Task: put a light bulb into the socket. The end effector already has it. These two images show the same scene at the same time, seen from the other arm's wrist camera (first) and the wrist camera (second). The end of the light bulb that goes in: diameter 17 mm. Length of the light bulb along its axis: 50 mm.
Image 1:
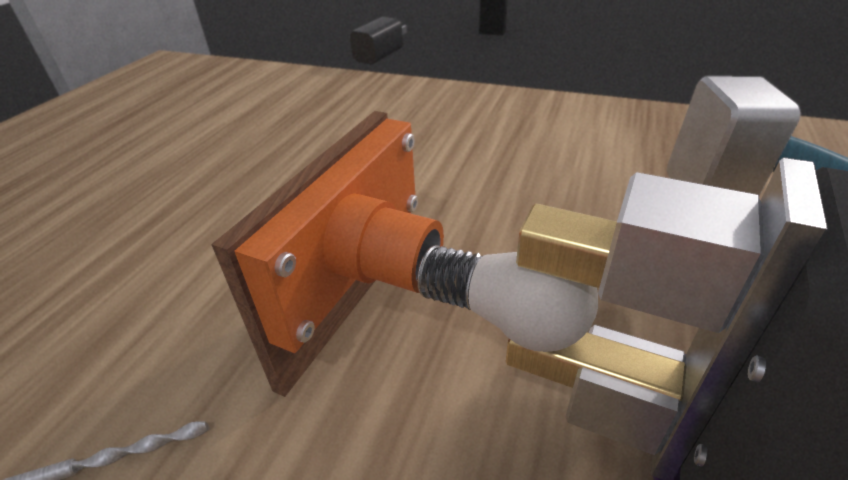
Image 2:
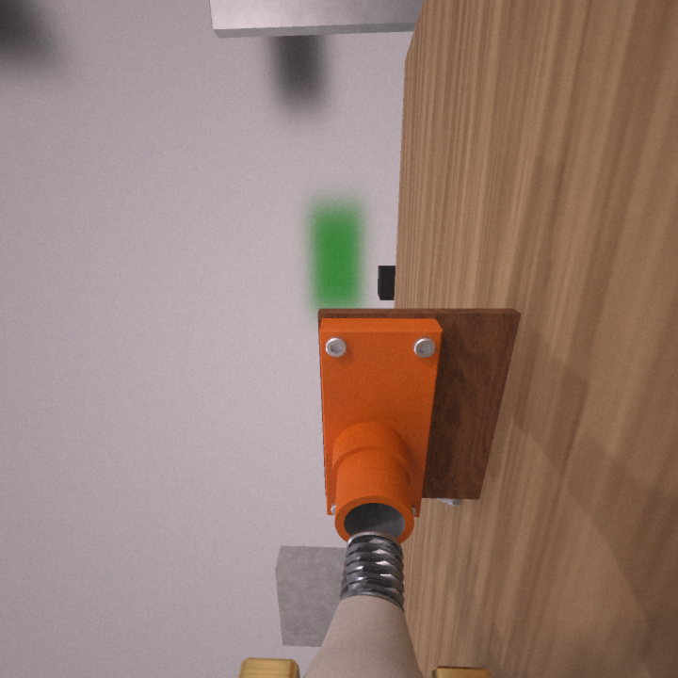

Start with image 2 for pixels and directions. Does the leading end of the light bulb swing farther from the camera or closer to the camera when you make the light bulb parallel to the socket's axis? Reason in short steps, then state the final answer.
If it were straight, the light bulb would be seen about 56° from end-on
It's seen about 59° from end-on
Its rear end leans 59 - 56 = 3° farther from the camera, so its leading end points closer to the camera
Answer: Farther

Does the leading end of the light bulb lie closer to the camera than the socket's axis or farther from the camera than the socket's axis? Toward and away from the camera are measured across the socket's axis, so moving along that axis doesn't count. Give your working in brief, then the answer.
Image 2: leading end at [374, 546], socket at [374, 524]
Image 1: leading end at [429, 271], socket at [428, 256]
Let g be the gap along the axis, d the offset away from image 2's camera, and s the offset to the right in image 2
s ≈ -0.3 mm
In image 2 it looks 5.8 mm out along the axis: 0.8 g + 0.59 d = 5.8
In image 1 it looks 1.5 mm out along the axis: 0.94 g - 0.22 d + 0.26 s = 1.5
Solving: g = 3.0 mm, d = 5.7 mm
Answer: Farther

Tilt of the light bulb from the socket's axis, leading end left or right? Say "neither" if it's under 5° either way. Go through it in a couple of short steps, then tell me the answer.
Leading end at [374, 546]
20 mm back along its center line: [370, 629]
If it were straight, that would be at [379, 628]
The difference has a component of 9.6 px left
At about 4.14 px/mm, that's 9.6 / 4.14 = 2.3 mm
Its rear end leans asin(2.3 / 20) = 7° that way, so its leading end points right
Answer: Right
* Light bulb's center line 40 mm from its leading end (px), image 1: [559, 302]
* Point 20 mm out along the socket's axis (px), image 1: [488, 274]
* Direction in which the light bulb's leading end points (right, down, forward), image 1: [-0.87, -0.19, 0.45]
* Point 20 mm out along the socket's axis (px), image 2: [379, 600]
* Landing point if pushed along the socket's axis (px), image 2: [374, 536]
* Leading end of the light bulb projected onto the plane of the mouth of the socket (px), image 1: [420, 268]
